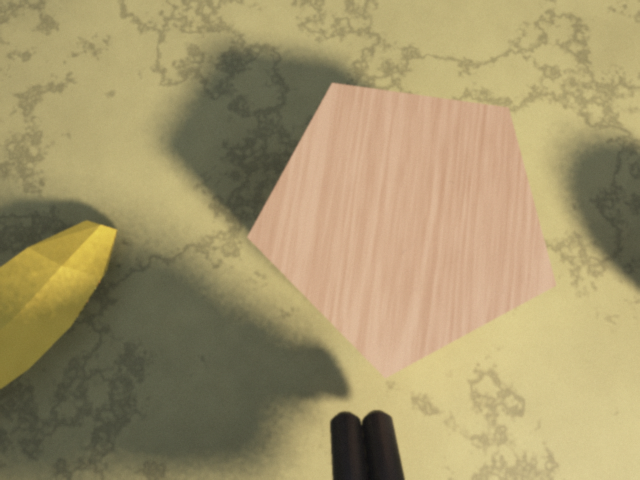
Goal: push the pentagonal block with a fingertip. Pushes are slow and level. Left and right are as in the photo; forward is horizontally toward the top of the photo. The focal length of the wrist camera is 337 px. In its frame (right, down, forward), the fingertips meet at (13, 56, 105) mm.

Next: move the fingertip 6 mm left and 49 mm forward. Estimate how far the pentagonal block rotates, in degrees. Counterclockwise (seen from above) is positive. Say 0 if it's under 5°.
-15

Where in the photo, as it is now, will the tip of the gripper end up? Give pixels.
(340, 263)

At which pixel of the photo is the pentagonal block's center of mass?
(389, 227)
